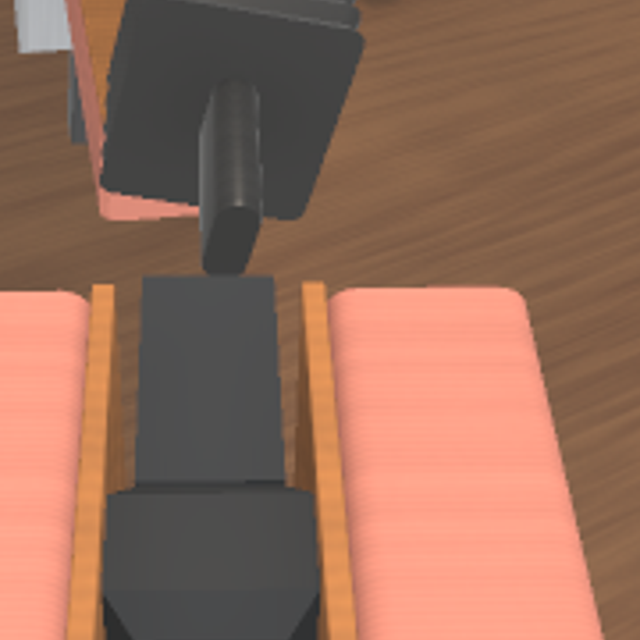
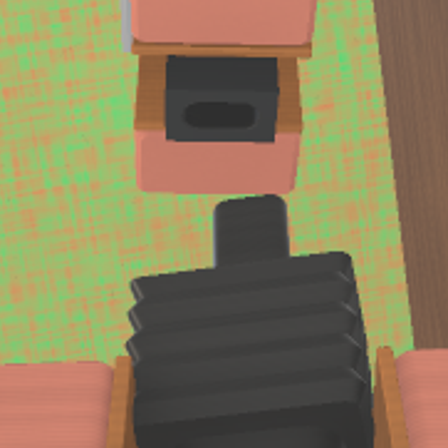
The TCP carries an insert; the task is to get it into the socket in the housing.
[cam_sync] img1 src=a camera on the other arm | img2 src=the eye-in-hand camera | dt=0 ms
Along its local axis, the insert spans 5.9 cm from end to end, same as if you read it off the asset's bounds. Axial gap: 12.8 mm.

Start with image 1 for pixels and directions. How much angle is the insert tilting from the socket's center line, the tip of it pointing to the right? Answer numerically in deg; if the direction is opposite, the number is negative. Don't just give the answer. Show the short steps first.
Tip at (231, 243)
20 mm back along its center line: (226, 78)
If it were straight, that would be at (226, 78)
The difference has a component of 0.0 px to the left
At about 11.03 px/mm, that's 0.0 / 11.03 = 0.0 mm
Its back end leans asin(0.0 / 20) = 0° that way
Answer: 0

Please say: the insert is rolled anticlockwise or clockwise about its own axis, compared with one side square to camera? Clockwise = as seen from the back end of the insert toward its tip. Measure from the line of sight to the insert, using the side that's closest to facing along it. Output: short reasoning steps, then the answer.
Across its tip, its midline runs from (208, 239) to (253, 246)
Square to the camera, that would run from (208, 243) to (254, 242)
So it's rolled about 14° anticlockwise
Answer: Anticlockwise

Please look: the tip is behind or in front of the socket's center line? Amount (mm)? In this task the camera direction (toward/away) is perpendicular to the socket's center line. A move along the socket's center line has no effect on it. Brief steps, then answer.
Image 1: tip at (231, 243), socket at (208, 344)
Image 2: tip at (249, 207), socket at (221, 116)
Let g be the gap along the axis, d the offset away from image 1's camera, and s the offset to the right in image 1
s ≈ 1.8 mm
In image 1 it looks 7.7 mm out along the axis: 0.77 g - 0.64 d + 0.01 s = 7.7
In image 2 it looks 3.3 mm across the axis (right is positive): 1.0 d - 0.05 s = 3.3
Solving: g = 12.8 mm, d = 3.4 mm
Answer: 3.4 mm behind

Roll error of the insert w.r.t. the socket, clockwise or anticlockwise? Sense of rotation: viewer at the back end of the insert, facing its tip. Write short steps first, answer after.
Across its tip, its midline runs from (208, 239) to (253, 246)
Matched to the socket, that would run from (208, 243) to (254, 243)
So it's rolled about 13° anticlockwise
Answer: Anticlockwise
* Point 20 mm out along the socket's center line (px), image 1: (207, 149)
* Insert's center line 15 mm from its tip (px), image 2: (253, 316)
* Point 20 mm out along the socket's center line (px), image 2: (222, 246)
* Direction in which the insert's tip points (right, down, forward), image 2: [-0.03, -0.66, 0.75]
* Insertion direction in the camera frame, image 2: [-0.03, -0.66, 0.75]
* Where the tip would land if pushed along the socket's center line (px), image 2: (247, 127)
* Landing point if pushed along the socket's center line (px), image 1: (234, 375)

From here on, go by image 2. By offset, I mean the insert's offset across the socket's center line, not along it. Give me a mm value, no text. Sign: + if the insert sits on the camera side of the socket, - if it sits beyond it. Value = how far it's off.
-2.0

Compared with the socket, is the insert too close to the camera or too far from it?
Too far
